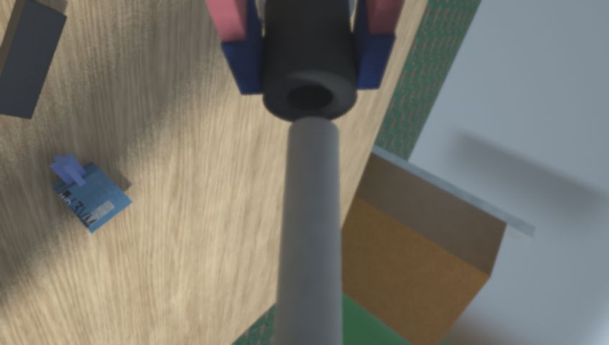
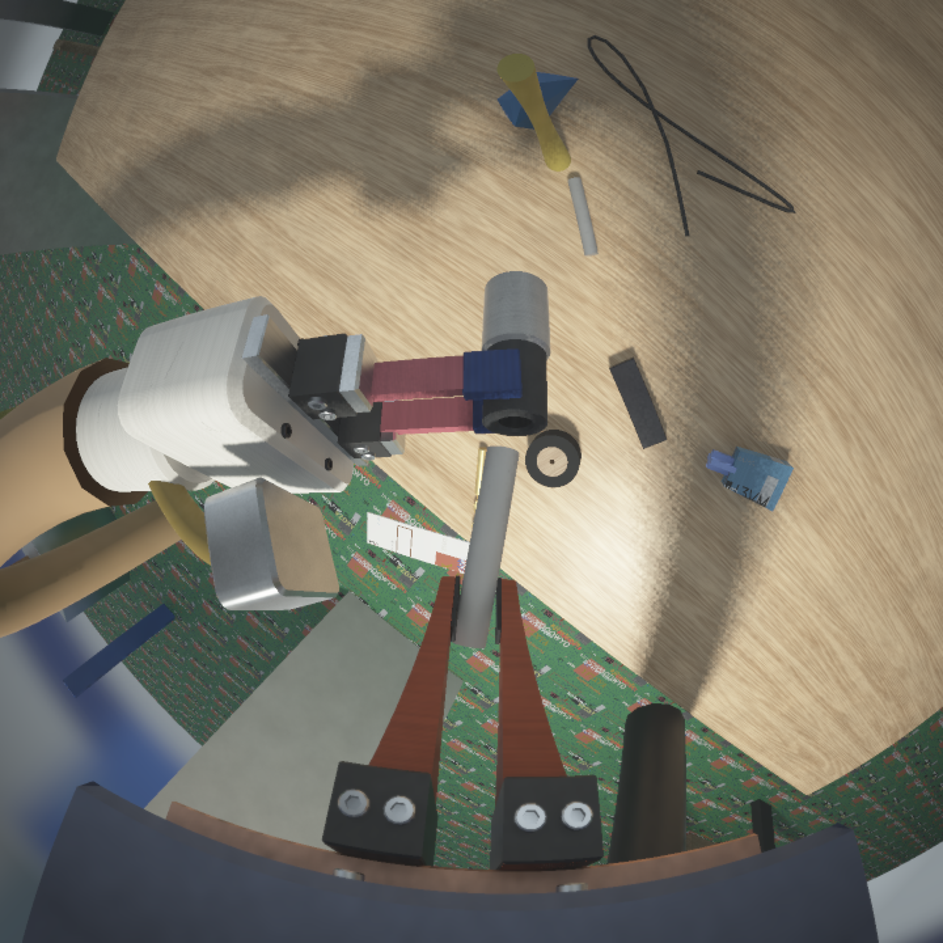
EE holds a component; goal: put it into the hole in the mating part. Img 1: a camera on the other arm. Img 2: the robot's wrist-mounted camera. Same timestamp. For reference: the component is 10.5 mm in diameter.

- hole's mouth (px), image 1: [309, 102]
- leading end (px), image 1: [313, 132]
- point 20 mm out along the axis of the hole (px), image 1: [312, 187]
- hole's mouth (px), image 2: [514, 424]
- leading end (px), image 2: [503, 451]
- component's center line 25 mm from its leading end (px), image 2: [489, 529]
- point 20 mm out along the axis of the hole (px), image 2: [513, 484]
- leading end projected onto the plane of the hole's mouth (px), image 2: [503, 423]
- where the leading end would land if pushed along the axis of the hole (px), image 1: [312, 93]

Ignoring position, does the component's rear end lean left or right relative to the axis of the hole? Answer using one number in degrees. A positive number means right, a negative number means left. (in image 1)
-3

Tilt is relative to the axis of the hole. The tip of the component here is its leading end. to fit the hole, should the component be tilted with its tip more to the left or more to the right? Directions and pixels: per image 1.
left

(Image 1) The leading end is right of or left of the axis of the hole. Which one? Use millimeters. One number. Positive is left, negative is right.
-0.5

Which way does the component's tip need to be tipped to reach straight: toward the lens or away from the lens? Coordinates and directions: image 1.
Toward the lens, by 8°.

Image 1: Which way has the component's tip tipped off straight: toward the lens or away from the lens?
Away from the lens, by 8°.

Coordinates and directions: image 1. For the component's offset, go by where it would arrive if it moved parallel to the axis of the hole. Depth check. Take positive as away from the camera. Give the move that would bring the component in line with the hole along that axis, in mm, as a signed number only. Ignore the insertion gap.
+3.5

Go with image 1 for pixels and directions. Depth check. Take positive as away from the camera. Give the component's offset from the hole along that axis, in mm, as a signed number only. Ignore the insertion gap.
-3.5

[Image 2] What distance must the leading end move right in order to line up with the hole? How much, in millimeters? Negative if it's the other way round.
3.6

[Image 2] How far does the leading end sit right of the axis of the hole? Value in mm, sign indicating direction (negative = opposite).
-3.6
